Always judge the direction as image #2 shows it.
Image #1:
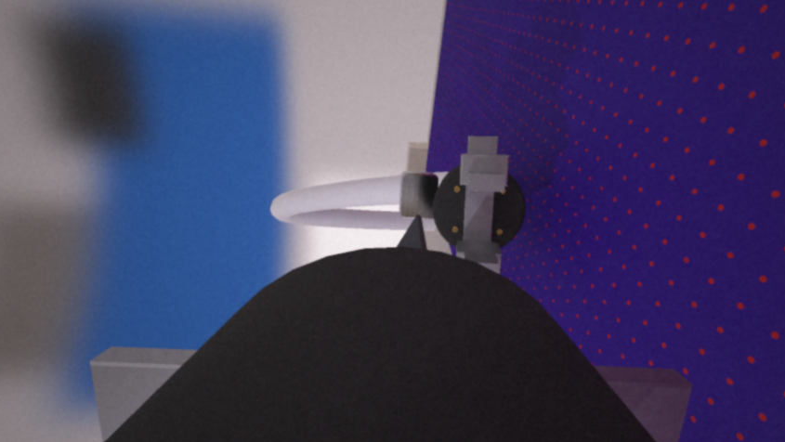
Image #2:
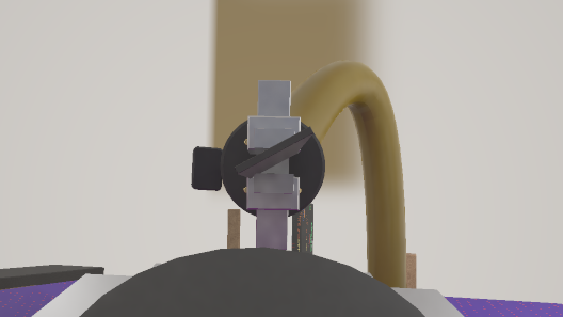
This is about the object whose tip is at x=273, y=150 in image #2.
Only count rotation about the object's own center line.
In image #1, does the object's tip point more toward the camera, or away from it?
away
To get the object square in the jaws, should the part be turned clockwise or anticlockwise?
clockwise
